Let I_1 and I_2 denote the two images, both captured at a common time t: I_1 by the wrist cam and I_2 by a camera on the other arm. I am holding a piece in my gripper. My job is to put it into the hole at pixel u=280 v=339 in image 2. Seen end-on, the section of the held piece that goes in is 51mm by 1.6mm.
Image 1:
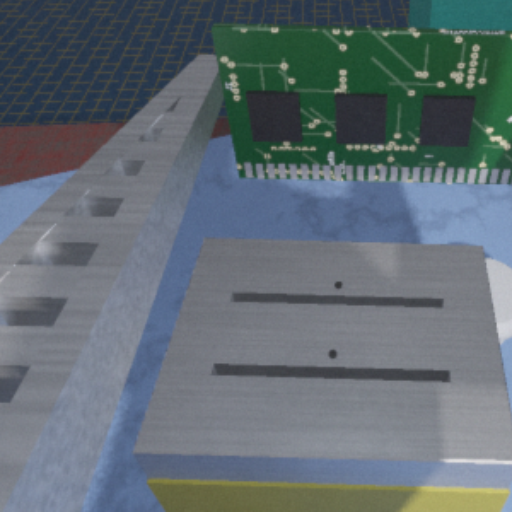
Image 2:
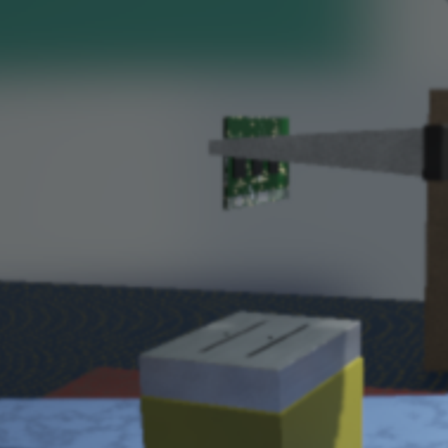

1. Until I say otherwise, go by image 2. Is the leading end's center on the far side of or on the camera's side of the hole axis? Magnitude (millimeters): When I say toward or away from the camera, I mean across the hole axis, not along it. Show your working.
Image 2: leading end at [258, 203], hole at [280, 339]
Image 1: leading end at [379, 179], hole at [331, 372]
Let g be the gap along the axis, d the offset away from image 2's camera, and s the offset to the right in image 2
s ≈ -7.5 mm
In image 2 it looks 48.9 mm out along the axis: 0.97 g + 0.23 d = 48.9
In image 1 it looks 10.7 mm across the axis (right is positive): 0.95 d + 0.3 s = 10.7
Solving: g = 47.2 mm, d = 13.6 mm
Answer: 13.6 mm to the far side
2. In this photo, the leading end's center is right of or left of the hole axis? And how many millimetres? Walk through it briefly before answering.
Leading end at [258, 203], hole at [280, 339]
Gap along the axis ≈ 47.1 mm
Pushed straight in, it lands at [259, 331]
Its miss has a component of 20.7 px left
Scale that way ≈ 2.75 px/mm
Offset = 20.7 / 2.75 = 7.5 mm
Answer: 7.5 mm left
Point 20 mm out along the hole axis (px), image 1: [328, 322]
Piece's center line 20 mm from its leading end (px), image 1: [383, 90]
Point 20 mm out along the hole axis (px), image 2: [279, 283]
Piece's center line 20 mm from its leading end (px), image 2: [258, 147]
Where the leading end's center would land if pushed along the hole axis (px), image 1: [374, 320]
